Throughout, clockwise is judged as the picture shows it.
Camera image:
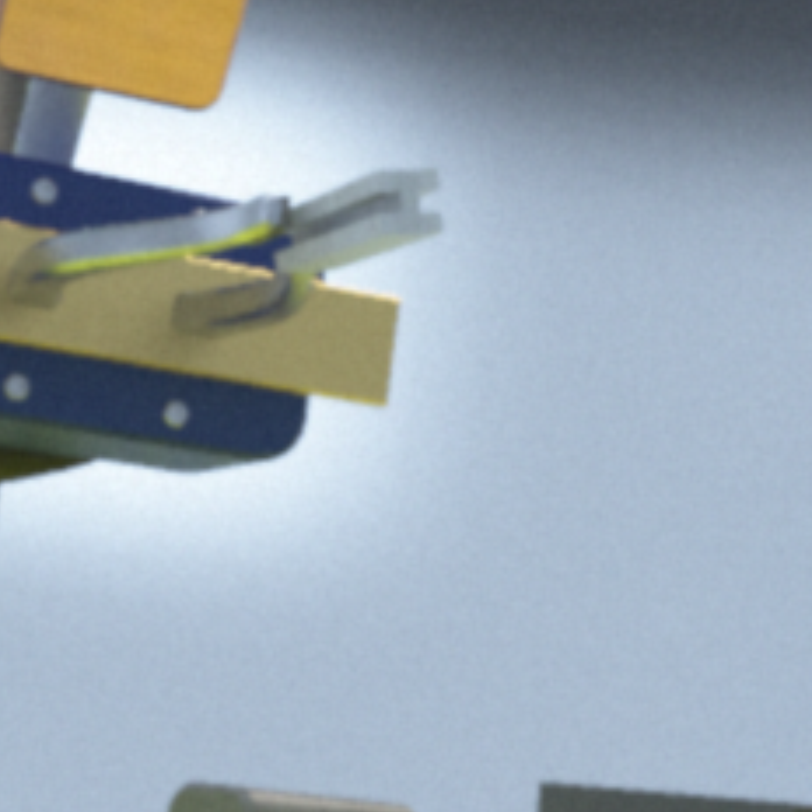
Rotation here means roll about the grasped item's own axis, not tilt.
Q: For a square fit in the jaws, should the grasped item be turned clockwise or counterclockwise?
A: Clockwise
